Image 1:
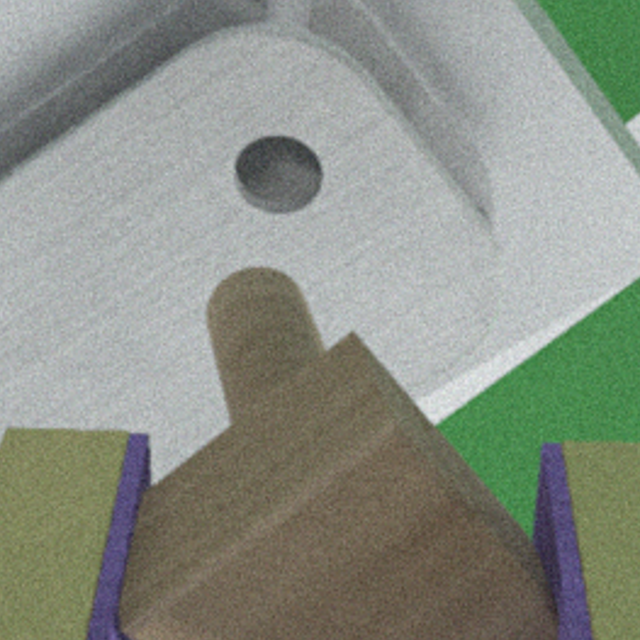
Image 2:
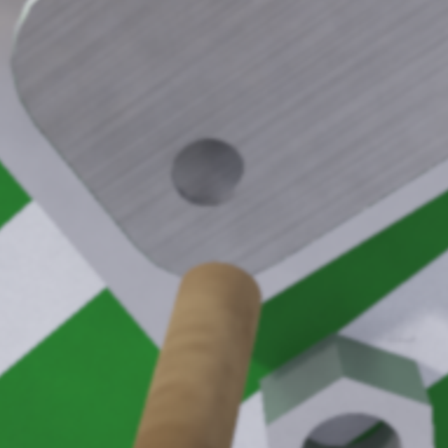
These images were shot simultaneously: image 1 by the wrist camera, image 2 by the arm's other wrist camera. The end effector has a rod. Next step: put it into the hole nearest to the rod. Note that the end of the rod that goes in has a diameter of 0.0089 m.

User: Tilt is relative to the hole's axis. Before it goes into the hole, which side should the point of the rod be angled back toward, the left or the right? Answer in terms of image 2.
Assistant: It should be angled back toward the left.

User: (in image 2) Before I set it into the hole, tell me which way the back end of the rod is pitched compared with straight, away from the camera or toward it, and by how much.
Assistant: Away from the camera by 10°

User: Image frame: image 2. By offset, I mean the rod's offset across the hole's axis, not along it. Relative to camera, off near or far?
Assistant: Far
